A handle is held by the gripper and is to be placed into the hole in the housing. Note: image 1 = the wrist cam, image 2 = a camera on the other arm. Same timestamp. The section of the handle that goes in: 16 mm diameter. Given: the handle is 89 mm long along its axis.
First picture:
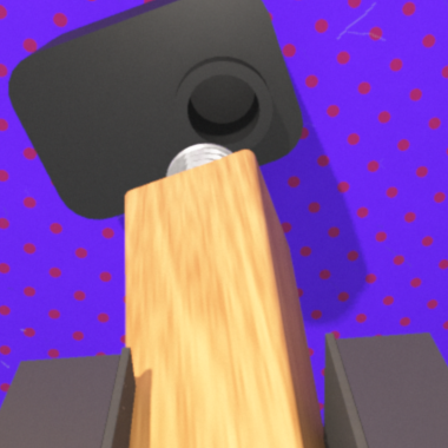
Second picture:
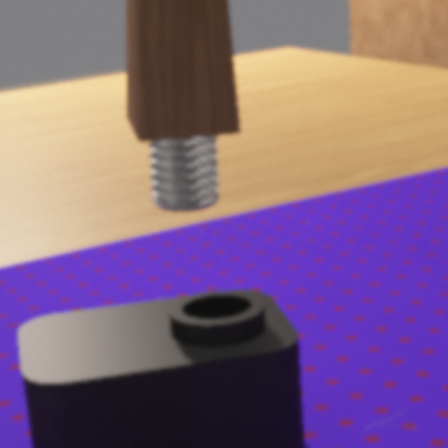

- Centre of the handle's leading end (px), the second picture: [185, 201]
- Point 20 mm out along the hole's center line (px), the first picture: [225, 136]
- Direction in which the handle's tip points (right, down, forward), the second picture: [0.02, 0.92, 0.39]

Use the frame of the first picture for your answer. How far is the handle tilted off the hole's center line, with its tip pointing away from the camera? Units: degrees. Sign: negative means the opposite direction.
-5

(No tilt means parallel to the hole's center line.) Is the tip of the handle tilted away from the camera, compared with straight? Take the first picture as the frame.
No
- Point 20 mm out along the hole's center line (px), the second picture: [210, 227]
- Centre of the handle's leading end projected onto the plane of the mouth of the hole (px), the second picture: [195, 316]
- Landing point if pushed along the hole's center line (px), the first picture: [206, 135]
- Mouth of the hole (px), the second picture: [216, 306]
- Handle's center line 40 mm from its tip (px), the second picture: [177, 26]

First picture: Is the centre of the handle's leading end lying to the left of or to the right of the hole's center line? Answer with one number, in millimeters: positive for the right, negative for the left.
-4.2

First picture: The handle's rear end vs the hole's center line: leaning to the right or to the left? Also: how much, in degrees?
Right, 3°
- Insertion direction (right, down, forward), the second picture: [0.07, 0.95, 0.31]
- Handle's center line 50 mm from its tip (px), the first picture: [224, 354]

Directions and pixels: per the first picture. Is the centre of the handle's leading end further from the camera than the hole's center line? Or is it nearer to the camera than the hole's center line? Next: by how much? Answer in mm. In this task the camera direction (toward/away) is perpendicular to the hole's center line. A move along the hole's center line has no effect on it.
Further, 6.0 mm

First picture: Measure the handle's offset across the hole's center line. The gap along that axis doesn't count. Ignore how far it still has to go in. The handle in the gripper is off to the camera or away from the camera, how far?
Away from the camera, 6.0 mm.
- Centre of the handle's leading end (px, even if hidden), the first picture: [205, 178]
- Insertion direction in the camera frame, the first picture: [-0.07, -0.39, 0.92]
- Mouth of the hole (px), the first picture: [223, 110]

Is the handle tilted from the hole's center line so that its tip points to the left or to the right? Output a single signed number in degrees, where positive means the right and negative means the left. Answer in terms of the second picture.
-2

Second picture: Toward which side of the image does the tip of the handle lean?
Left

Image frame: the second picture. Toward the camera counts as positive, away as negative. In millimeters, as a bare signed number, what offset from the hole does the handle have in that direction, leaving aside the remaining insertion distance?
5.2

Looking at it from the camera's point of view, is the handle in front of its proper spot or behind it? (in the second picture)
front
